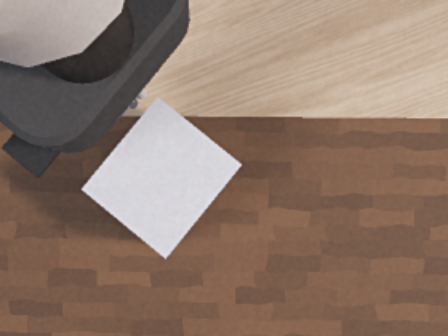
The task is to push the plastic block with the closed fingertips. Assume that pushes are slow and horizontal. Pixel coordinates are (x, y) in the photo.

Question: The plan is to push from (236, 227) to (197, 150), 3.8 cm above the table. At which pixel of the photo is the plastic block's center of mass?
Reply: (165, 178)

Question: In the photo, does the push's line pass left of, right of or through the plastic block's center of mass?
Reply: Right of it

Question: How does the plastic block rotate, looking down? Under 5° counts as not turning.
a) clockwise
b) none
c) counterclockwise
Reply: c
